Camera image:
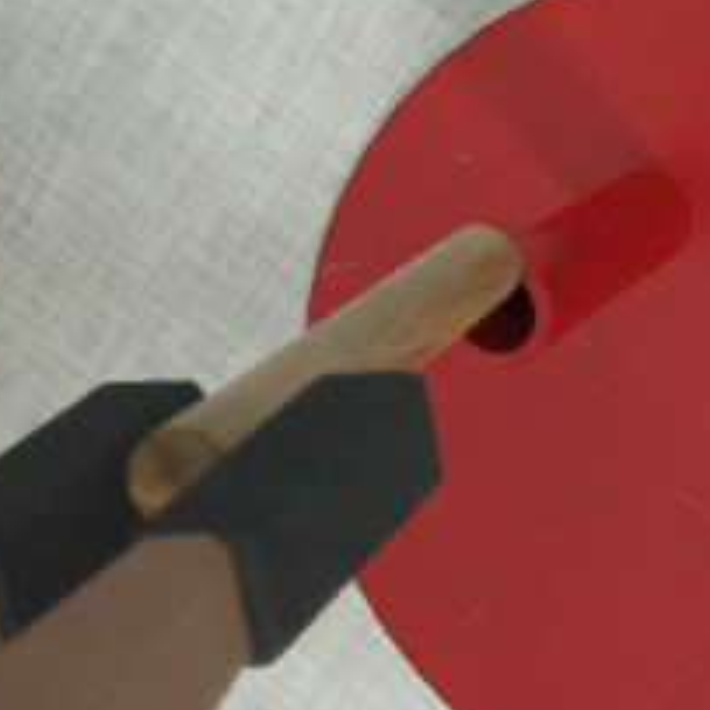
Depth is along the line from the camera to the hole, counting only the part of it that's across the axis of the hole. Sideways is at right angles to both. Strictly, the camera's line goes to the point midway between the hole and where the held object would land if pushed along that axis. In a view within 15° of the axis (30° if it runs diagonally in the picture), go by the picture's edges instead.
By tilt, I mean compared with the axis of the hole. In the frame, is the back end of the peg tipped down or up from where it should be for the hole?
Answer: down

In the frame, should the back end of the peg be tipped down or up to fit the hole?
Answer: up

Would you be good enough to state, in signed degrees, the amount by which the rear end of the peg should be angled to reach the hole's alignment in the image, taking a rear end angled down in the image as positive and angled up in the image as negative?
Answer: -2.5°

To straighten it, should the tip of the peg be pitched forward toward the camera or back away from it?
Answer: The tip should be pitched forward toward the camera.

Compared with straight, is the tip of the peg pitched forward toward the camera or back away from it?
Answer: The tip is pitched back away from the camera.

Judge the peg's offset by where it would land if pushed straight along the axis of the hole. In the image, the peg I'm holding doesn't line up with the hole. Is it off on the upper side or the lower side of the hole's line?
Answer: upper

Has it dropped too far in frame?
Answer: No
